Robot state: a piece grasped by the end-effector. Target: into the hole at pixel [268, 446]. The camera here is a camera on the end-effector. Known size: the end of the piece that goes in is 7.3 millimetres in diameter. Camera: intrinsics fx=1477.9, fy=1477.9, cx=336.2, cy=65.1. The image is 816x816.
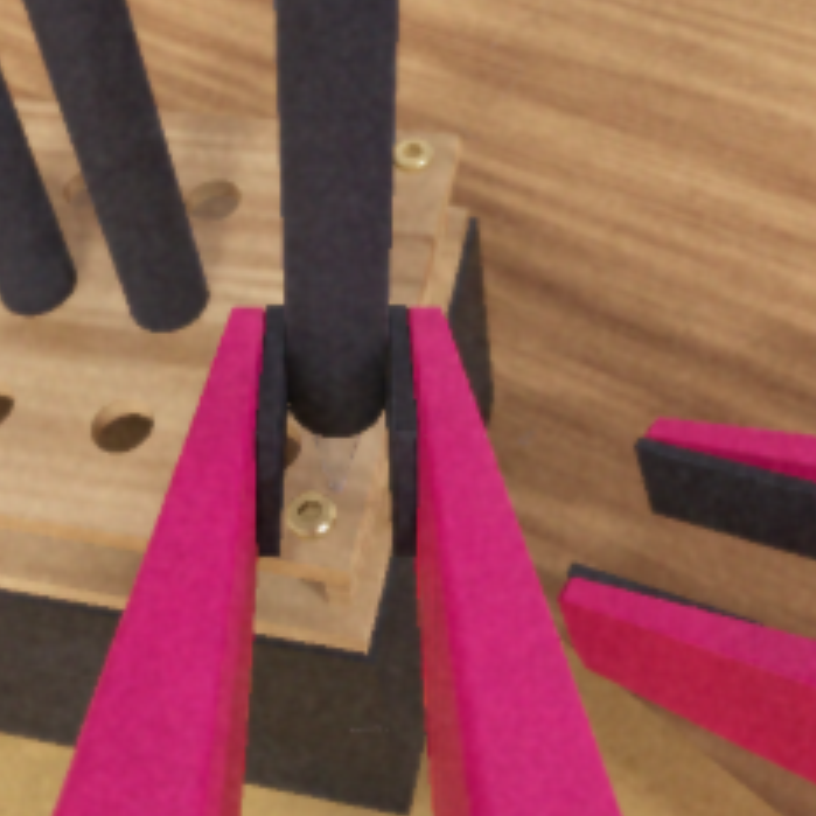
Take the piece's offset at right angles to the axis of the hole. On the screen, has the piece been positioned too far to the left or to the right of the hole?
It has been positioned too far to the right.
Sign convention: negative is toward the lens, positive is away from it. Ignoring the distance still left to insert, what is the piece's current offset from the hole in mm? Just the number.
-8.0
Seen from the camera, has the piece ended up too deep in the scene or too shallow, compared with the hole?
Too shallow
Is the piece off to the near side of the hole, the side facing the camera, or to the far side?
near
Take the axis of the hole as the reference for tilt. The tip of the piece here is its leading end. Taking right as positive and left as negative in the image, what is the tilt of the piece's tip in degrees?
-7.5°
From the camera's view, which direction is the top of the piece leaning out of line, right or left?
Right
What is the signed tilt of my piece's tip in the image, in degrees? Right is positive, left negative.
-7.5°
